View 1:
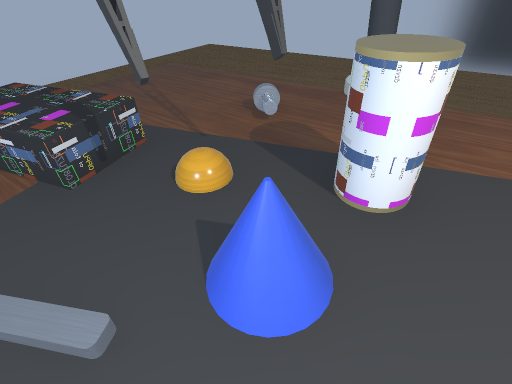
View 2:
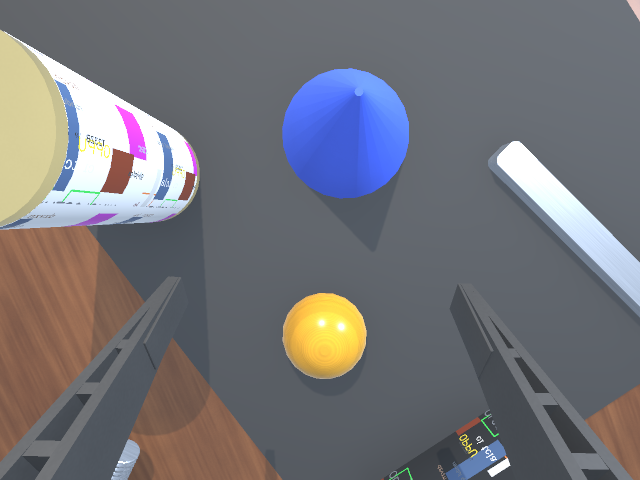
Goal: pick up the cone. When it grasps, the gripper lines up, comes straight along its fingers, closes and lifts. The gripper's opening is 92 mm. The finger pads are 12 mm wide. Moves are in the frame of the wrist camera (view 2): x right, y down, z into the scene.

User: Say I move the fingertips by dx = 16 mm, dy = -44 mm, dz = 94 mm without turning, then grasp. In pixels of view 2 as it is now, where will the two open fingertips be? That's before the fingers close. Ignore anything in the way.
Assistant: (271, 196) and (418, 200)

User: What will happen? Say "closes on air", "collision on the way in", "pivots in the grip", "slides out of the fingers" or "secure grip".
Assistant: closes on air
